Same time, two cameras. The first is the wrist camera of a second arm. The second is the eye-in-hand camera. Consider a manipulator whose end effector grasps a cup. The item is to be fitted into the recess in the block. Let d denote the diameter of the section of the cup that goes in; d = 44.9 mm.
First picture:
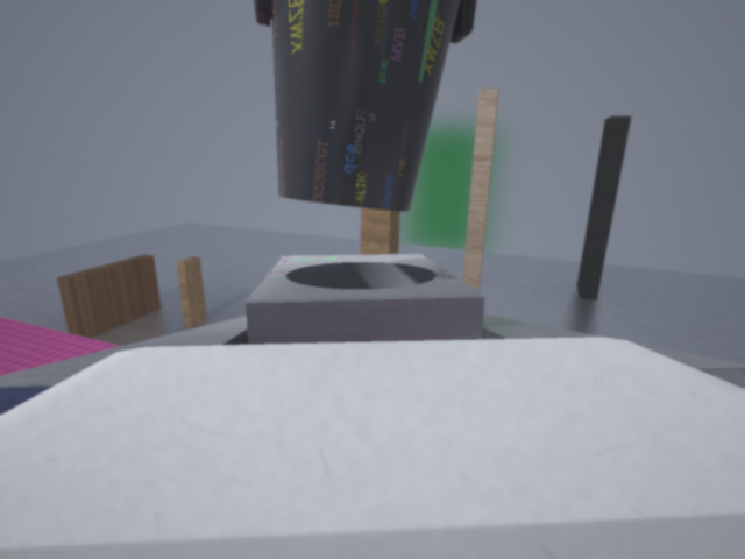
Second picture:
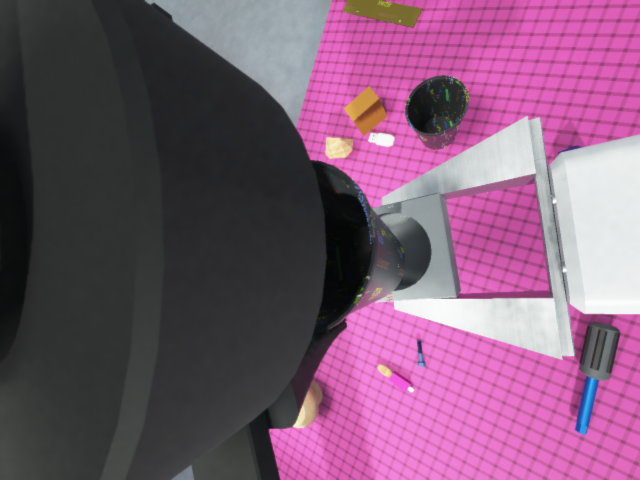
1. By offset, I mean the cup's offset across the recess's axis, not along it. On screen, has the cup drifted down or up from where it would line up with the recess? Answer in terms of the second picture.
Down

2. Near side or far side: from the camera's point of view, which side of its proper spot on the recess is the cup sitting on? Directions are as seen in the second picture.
Far side

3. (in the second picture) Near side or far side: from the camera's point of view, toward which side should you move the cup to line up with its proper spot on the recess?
Near side

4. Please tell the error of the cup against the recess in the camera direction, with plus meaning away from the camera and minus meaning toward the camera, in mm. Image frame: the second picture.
+8 mm

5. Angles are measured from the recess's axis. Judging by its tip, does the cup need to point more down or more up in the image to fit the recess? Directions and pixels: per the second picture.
up

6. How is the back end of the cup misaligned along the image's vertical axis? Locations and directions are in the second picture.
Tilted up
